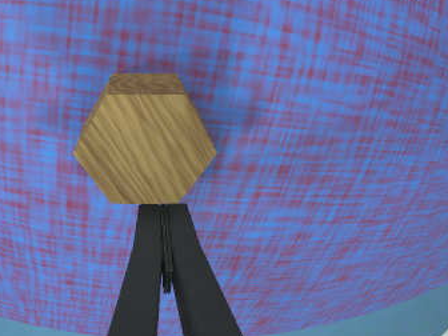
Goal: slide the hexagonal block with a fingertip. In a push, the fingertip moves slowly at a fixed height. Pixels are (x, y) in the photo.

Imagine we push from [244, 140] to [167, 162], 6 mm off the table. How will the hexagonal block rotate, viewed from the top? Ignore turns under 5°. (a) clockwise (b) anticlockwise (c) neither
a
